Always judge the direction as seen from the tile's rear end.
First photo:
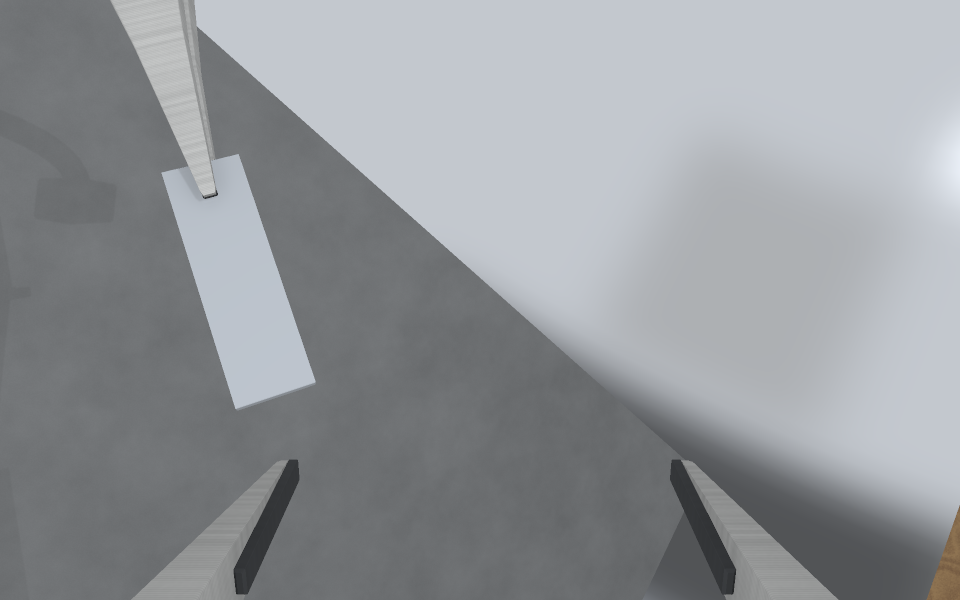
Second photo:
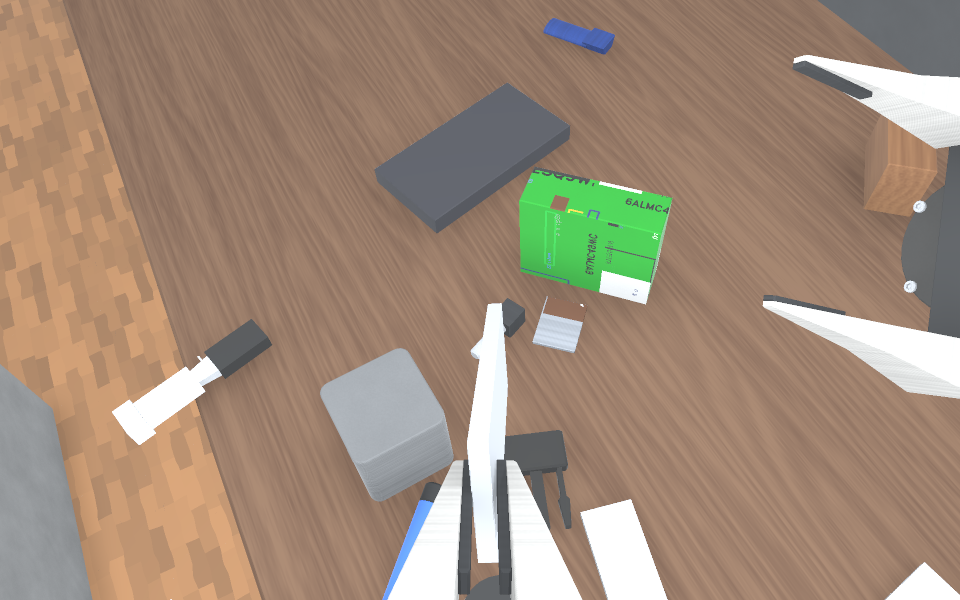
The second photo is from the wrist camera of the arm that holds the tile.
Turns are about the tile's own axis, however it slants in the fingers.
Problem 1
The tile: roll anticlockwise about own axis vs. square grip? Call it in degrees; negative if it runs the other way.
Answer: +4

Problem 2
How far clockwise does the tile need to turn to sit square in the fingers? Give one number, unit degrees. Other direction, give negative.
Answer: +4

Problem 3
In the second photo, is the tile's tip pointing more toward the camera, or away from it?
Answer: away
